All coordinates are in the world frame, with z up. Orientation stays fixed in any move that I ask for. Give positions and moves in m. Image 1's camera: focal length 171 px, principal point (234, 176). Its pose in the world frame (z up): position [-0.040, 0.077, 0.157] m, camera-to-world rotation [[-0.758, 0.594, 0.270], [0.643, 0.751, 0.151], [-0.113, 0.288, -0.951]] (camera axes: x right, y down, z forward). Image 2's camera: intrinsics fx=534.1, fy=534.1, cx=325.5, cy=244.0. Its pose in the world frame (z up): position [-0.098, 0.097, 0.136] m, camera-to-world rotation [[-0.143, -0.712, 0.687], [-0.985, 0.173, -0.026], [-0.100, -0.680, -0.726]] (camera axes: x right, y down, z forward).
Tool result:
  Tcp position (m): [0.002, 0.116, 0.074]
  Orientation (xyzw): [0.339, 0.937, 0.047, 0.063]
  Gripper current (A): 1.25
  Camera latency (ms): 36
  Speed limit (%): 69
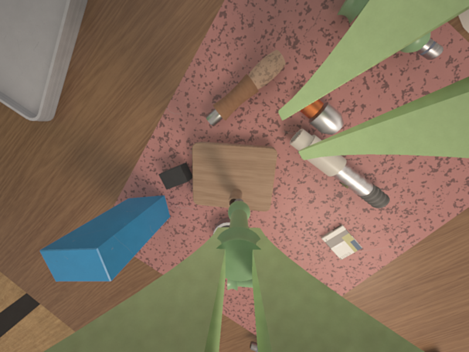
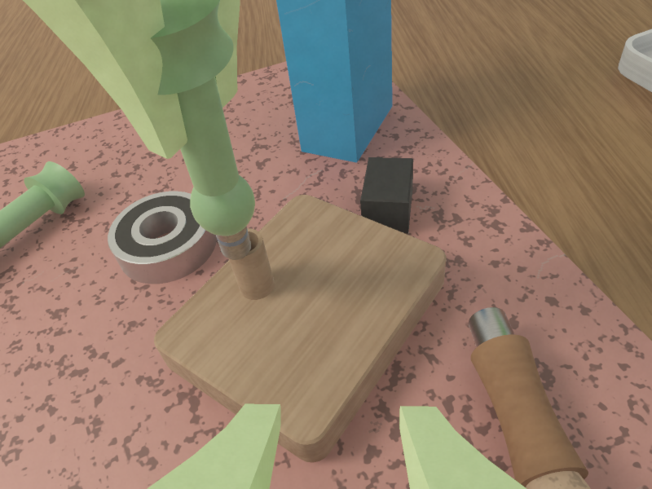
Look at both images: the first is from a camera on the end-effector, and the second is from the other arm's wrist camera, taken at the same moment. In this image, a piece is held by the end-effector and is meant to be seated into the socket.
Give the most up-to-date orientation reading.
[0.339, 0.937, 0.047, 0.063]
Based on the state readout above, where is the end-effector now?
[0.002, 0.116, 0.074]
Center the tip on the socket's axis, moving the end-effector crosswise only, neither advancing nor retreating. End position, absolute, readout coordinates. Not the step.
[0.006, 0.114, 0.074]
